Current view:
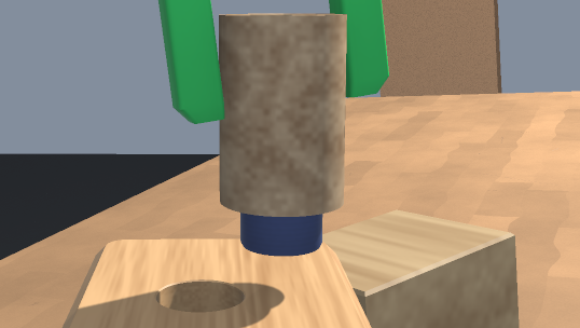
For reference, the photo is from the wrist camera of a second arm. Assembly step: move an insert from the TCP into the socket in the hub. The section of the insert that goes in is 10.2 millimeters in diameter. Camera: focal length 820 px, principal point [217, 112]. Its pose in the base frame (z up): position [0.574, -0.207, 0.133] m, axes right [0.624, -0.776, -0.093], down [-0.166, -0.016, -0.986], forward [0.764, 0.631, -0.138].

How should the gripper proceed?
Shift the insert 10.0 mm to the left and 2.9 mm nearer to the camera. Then slide it straight in.
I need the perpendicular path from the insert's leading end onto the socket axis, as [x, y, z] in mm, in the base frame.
[-8.4, 6.2, 0.9]
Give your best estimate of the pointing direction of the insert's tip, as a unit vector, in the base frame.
[-0.06, 0.07, -1.00]
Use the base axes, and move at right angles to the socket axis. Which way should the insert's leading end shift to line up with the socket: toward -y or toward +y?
+y
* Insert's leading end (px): [281, 244]
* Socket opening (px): [200, 295]
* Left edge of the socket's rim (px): [156, 294]
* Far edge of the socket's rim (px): [202, 280]
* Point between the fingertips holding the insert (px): [285, 107]
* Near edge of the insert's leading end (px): [283, 256]
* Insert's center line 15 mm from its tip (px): [281, 125]
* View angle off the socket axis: 70°
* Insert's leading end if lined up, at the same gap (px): [200, 251]
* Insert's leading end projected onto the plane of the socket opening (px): [280, 287]
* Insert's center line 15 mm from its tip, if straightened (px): [281, 125]
